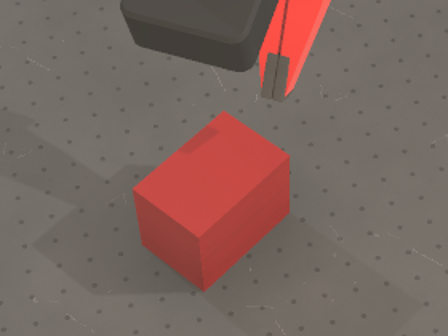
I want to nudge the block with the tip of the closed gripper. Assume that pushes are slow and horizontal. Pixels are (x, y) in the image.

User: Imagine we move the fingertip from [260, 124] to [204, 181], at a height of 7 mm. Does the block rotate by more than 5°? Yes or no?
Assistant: Yes
